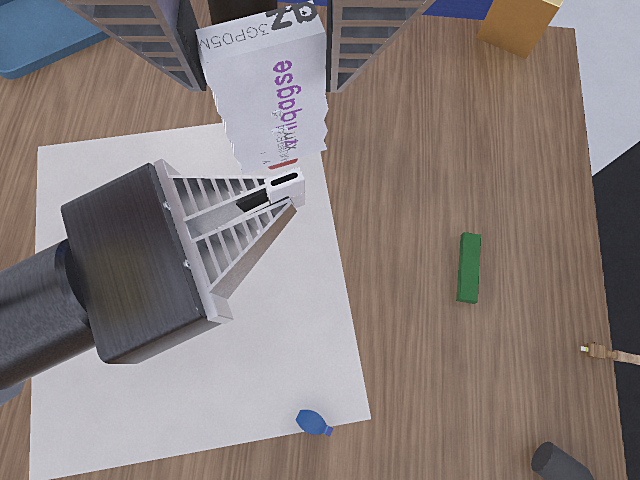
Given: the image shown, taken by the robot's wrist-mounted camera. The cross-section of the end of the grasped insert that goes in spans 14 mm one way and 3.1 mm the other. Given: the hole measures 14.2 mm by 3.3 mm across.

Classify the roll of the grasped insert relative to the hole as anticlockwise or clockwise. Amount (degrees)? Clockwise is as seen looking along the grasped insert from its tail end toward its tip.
5° clockwise
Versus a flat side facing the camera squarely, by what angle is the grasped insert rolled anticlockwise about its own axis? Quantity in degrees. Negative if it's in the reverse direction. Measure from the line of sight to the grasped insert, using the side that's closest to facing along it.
8
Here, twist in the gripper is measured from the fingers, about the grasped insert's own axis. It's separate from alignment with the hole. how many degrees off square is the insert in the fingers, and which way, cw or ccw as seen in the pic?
19° ccw
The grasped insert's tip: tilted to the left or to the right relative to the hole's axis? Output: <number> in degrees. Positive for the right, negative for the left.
1
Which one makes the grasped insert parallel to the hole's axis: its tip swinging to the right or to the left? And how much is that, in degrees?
1° left
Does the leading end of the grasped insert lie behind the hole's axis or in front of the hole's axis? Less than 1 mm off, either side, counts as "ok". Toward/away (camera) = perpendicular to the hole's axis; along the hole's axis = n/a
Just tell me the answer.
In front
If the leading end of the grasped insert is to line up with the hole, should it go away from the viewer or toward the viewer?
Away
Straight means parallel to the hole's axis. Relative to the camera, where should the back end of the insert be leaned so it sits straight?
Away from the camera
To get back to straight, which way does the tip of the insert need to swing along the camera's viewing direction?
Toward the camera
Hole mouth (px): [284, 179]
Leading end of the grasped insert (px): [282, 163]
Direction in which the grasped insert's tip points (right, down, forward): [-0.01, 0.30, 0.95]
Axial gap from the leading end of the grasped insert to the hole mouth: 18.2 mm
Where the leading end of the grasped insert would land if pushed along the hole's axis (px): [285, 182]
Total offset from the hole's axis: 1.8 mm
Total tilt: 3°
